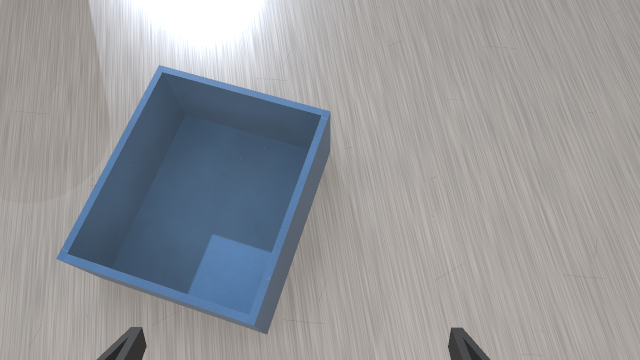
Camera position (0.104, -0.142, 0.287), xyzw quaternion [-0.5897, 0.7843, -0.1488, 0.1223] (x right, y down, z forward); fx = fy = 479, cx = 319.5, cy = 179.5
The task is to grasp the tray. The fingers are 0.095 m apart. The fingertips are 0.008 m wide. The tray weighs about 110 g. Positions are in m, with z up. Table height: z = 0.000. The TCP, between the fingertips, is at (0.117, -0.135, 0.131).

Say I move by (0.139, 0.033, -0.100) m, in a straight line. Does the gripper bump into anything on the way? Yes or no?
Yes
